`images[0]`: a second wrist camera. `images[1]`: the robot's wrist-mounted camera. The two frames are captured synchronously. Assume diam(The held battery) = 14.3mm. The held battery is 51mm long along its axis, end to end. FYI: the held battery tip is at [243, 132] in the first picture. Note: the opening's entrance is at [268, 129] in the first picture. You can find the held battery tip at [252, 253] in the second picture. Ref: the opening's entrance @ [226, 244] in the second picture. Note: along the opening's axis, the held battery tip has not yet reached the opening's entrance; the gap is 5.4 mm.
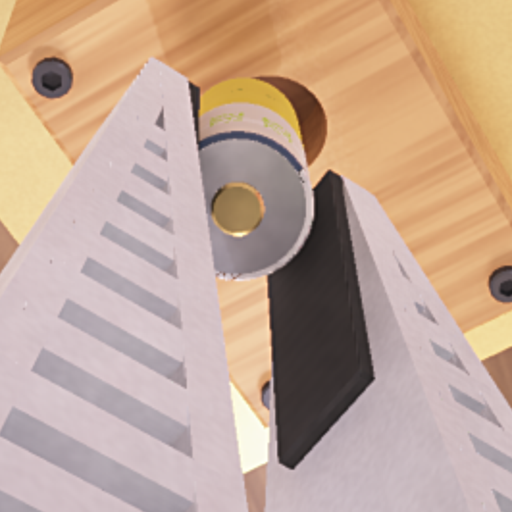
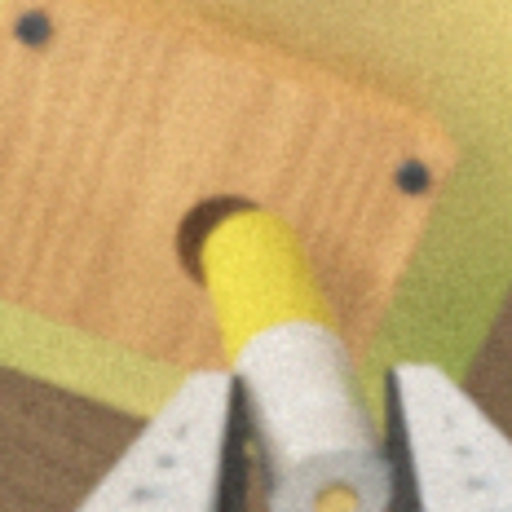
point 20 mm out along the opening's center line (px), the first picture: [274, 202]
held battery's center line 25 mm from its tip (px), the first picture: [240, 164]
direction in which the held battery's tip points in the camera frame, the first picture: [0.03, -0.15, 0.99]
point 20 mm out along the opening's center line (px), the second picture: [217, 291]
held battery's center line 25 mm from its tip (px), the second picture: [287, 358]
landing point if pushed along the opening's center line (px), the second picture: [254, 242]
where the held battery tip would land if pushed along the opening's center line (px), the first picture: [242, 114]
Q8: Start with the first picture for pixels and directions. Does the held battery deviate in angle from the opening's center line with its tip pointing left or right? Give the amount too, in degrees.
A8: right, 0.6°
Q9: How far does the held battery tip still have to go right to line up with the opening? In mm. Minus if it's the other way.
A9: 3.3
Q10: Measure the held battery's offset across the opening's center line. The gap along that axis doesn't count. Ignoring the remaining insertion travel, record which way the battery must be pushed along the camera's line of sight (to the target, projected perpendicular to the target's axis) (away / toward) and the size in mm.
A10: Away, 2.4 mm
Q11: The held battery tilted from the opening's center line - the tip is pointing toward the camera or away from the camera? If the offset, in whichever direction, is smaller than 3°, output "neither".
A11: away
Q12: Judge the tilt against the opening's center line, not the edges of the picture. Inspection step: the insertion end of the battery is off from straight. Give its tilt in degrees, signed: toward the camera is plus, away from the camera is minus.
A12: -18.1°
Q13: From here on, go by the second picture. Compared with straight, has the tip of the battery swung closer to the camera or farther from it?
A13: closer
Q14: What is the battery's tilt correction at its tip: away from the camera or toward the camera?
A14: The tip needs 11.4° away from the camera.
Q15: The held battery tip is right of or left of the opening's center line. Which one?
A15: right
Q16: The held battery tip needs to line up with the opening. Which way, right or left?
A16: left
